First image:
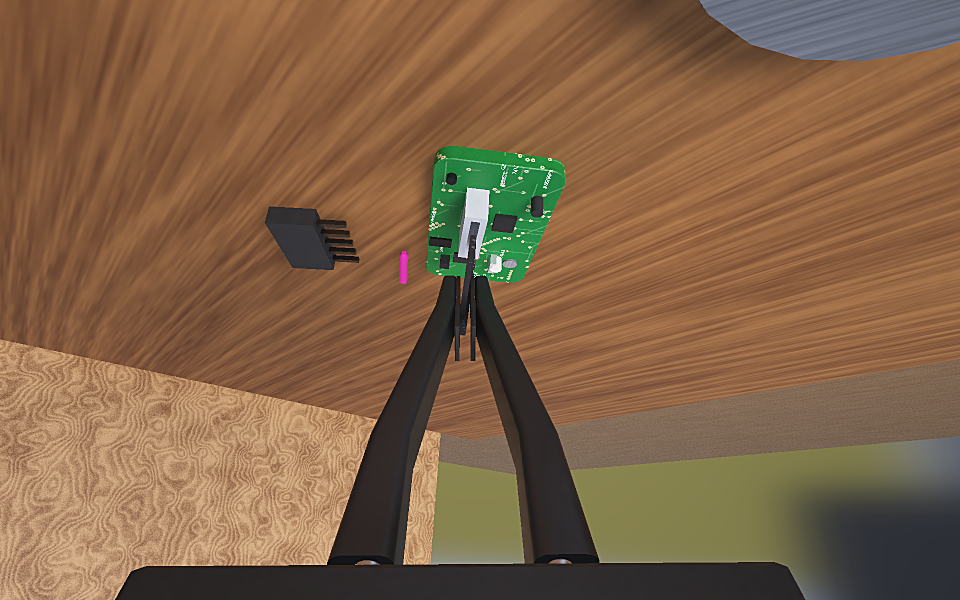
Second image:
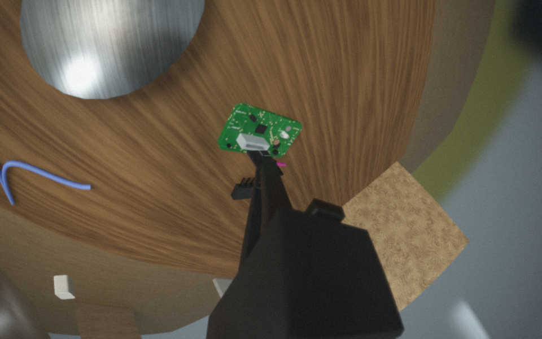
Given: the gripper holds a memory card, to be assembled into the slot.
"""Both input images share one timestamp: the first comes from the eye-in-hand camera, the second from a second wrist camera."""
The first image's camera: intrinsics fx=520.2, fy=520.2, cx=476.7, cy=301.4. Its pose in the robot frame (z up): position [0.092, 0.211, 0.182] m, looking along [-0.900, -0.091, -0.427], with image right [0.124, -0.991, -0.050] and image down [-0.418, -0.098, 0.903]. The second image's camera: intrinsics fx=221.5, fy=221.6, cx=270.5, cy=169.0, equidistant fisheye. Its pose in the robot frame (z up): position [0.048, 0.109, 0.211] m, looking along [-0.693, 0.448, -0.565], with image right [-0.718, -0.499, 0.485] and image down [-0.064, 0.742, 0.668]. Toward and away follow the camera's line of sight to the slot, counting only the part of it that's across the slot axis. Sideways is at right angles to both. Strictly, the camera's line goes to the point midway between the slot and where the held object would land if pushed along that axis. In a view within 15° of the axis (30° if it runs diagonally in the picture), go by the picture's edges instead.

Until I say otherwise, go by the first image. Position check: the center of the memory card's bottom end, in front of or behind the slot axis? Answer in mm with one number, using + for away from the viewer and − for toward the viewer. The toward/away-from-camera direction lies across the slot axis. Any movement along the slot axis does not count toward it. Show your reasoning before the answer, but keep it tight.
The first image: leading end at (473,249), slot at (471,239)
The second image: leading end at (256,151), slot at (256,147)
Let g be the gap along the axis, d the offset away from the first image's camera, and s the offset to the right in the first image
s ≈ 0.8 mm
In the first image it looks 4.1 mm out along the axis: 0.85 g + 0.53 d = 4.1
In the second image it looks -1.9 mm across the axis (right is positive): 0.6 d + 0.8 s = -1.9
Solving: g = 7.5 mm, d = -4.2 mm
Answer: -4.2

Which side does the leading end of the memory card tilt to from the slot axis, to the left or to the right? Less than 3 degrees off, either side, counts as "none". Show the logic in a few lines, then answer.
Leading end at (473,249)
30 mm back along its center line: (463,320)
If it were straight, that would be at (468,319)
The difference has a component of 5.5 px to the left
At about 2.68 px/mm, that's 5.5 / 2.68 = 2.1 mm
Its rear end leans asin(2.1 / 30) = 4° that way, so its leading end points to the right
Answer: right

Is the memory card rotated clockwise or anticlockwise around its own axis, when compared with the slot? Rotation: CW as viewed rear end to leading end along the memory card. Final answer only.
anticlockwise

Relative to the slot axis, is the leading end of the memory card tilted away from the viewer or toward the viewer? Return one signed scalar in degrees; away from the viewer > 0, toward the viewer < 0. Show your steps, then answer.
Leading end at (473,249)
30 mm back along its center line: (463,320)
If it were straight, that would be at (468,319)
The difference has a component of 1.9 px away from the viewer
At about 1.06 px/mm, that's 1.9 / 1.06 = 1.8 mm
Its rear end leans asin(1.8 / 30) = 3° that way, so its leading end points toward the viewer
Answer: -3

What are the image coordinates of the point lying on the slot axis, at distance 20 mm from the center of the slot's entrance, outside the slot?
(469,282)

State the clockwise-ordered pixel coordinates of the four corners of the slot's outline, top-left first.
(471,221), (480,222), (472,255), (464,254)

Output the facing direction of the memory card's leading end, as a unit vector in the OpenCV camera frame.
[0.12, -0.92, 0.37]

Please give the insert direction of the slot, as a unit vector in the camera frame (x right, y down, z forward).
[0.05, -0.90, 0.43]

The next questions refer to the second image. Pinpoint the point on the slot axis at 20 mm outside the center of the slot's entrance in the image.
(266,160)

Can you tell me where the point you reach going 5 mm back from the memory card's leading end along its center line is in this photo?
(259,154)

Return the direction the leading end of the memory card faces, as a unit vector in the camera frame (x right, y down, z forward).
[-0.50, -0.72, 0.49]

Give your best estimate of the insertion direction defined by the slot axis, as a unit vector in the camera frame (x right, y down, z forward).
[-0.49, -0.67, 0.56]

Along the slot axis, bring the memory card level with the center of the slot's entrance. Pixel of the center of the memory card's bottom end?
(253,146)

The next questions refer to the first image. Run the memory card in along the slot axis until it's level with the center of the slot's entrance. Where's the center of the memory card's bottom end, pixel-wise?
(474,234)

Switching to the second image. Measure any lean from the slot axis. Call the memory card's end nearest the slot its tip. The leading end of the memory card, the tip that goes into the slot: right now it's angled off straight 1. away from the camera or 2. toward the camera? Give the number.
2

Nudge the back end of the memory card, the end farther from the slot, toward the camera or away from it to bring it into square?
Toward the camera
